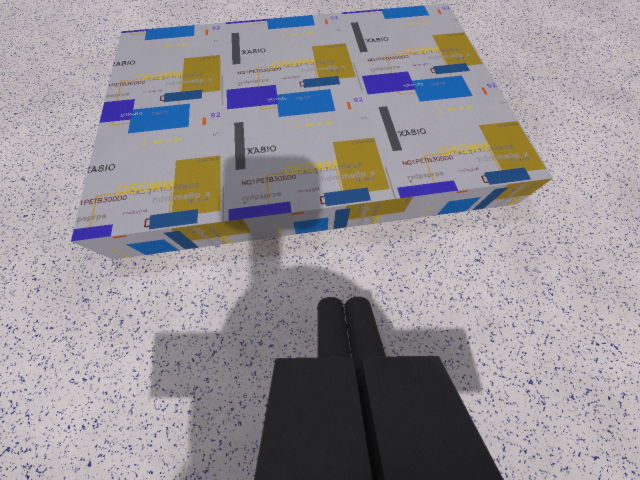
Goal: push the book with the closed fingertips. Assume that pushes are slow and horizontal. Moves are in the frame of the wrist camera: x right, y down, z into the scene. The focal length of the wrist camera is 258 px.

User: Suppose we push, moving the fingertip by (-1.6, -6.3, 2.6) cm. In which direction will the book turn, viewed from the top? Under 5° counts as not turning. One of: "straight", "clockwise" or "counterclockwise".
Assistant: straight

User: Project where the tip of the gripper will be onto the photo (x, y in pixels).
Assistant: (307, 167)

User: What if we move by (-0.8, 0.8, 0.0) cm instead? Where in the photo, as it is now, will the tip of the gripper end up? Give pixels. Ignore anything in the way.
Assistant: (323, 324)

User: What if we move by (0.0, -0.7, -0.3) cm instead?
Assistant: (344, 288)
